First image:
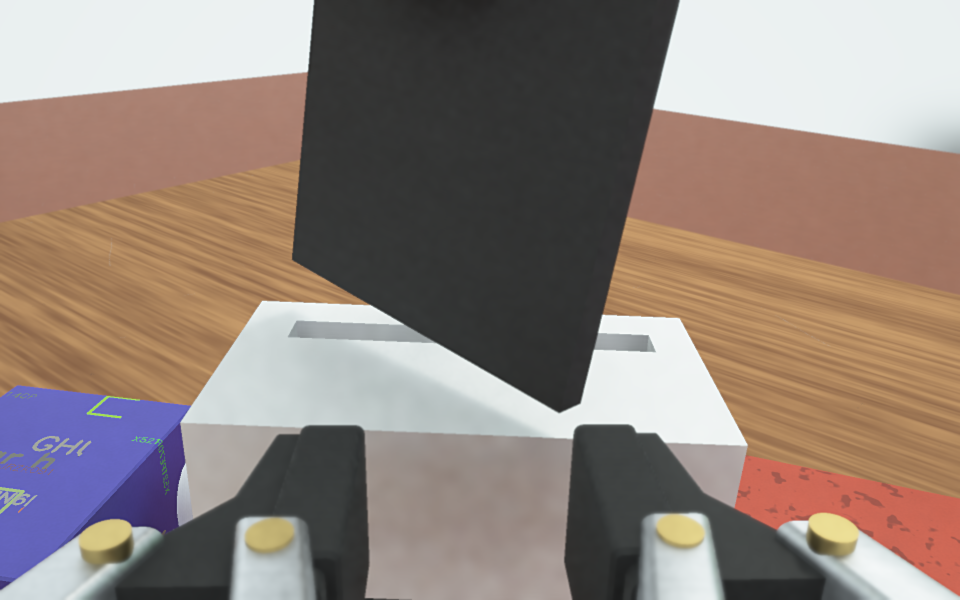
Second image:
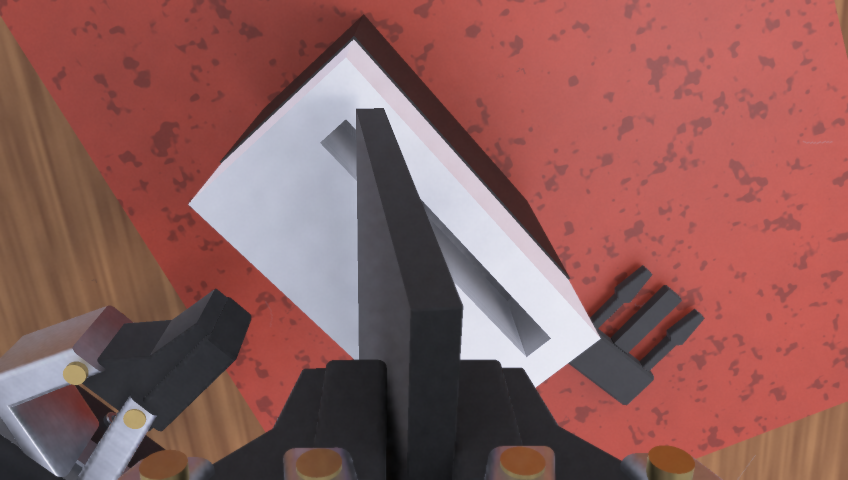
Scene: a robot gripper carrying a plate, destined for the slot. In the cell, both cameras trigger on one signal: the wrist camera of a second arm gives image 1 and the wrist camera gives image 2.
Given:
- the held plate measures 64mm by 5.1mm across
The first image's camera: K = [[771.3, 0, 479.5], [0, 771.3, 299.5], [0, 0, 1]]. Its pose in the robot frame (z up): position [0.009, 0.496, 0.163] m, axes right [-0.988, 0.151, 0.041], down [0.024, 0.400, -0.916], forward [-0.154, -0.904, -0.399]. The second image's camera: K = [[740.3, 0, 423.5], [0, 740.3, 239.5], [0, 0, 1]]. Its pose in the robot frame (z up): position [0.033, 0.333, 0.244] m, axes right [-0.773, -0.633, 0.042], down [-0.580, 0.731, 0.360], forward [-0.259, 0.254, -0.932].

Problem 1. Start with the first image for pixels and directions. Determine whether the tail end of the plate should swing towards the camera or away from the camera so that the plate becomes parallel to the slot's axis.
Towards

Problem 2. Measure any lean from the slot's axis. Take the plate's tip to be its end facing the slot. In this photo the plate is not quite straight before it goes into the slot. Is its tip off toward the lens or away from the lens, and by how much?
Toward the lens, 1.9°

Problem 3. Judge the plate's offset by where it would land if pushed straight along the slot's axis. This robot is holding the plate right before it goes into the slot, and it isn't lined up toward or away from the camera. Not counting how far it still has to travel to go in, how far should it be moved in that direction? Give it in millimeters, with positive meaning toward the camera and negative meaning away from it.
-11.3 mm

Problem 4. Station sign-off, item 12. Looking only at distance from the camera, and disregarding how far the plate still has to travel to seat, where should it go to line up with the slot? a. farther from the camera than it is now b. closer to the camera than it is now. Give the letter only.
a

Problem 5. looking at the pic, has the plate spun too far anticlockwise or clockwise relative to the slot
clockwise

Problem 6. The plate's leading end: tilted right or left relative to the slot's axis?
Left

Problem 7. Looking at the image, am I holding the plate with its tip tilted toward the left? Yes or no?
Yes

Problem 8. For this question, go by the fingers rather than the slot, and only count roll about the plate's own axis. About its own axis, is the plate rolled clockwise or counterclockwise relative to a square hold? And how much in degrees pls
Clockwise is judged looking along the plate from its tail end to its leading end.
0.2° clockwise

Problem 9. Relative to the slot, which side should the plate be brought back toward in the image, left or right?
Right

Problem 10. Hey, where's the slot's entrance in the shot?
(472, 336)

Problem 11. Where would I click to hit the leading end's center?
(416, 323)

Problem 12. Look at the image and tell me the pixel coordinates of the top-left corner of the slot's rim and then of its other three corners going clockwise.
(296, 320), (648, 334), (656, 352), (287, 337)

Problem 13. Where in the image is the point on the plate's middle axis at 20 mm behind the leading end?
(434, 206)

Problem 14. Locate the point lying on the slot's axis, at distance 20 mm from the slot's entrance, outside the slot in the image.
(476, 232)

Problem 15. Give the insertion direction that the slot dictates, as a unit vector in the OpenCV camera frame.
[-0.04, 0.92, 0.40]

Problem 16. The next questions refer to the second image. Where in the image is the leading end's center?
(370, 265)

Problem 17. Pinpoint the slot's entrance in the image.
(442, 246)

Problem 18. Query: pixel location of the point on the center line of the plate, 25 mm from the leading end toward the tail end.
(383, 331)

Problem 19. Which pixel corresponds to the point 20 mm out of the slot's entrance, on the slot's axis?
(449, 286)

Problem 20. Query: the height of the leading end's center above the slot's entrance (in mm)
7.7

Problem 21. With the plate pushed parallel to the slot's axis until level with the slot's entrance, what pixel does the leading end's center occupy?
(371, 250)

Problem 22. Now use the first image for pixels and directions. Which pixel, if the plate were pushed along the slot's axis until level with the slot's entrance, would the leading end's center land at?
(416, 364)

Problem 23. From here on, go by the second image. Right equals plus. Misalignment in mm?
-14.9 mm

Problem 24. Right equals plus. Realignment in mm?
14.9 mm
